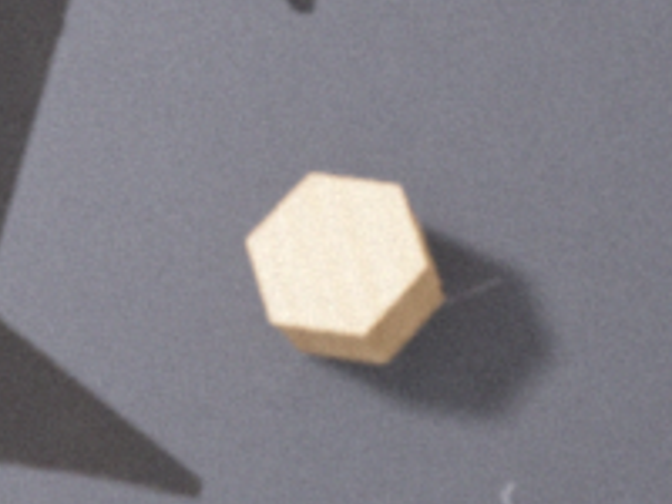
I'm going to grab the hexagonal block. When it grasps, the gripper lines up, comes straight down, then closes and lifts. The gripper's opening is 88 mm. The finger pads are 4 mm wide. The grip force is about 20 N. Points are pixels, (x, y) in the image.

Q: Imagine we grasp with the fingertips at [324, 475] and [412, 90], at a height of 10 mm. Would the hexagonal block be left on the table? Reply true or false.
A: false
